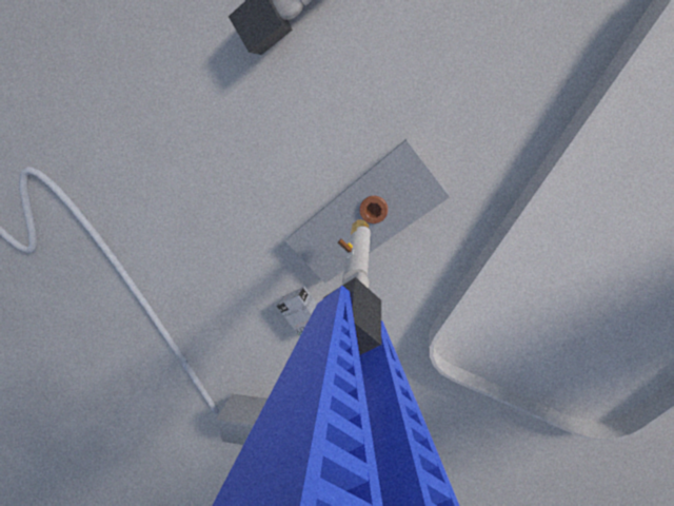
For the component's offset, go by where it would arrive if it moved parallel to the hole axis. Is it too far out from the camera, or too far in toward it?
Too far out from the camera, 3.6 mm.

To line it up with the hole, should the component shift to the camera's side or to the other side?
the camera's side

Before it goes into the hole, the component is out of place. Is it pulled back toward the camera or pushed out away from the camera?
Pushed out

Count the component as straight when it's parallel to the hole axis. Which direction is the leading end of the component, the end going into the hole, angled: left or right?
left

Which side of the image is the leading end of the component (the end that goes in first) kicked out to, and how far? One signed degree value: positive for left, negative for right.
8°

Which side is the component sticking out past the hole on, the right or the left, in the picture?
left

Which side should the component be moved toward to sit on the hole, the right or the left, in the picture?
right

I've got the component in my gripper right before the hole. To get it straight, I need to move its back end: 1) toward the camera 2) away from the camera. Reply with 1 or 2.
1
